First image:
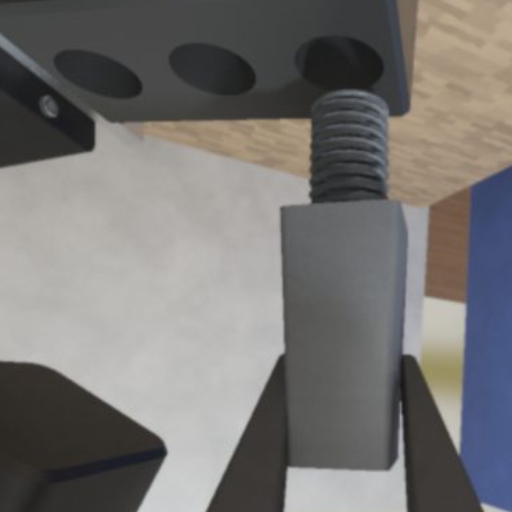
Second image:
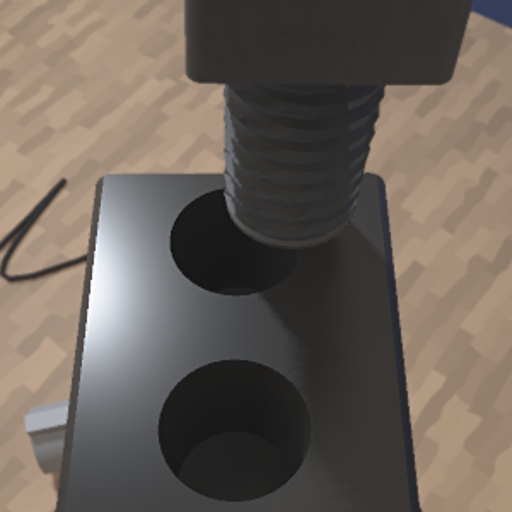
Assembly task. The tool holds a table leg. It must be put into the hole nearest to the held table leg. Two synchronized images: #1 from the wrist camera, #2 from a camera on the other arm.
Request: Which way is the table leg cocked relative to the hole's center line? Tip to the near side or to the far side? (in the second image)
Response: Near side
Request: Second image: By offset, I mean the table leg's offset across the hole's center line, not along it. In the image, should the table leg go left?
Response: Yes
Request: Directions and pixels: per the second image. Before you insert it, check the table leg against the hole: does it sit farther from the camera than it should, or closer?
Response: Farther
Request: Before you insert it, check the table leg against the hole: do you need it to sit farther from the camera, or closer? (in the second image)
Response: Closer
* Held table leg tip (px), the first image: (349, 109)
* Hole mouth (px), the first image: (339, 66)
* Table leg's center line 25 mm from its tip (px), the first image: (348, 231)
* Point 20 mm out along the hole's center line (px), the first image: (329, 166)
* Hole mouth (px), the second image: (236, 239)
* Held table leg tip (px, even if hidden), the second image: (289, 202)
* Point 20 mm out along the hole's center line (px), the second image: (235, 108)
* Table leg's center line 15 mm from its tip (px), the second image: (303, 88)
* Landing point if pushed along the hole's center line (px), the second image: (286, 230)
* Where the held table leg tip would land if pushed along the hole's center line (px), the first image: (352, 85)
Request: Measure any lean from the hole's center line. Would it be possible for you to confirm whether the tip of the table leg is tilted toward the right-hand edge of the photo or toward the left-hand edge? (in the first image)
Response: It is tilted toward the left-hand edge.
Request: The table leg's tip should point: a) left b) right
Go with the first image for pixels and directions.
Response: b
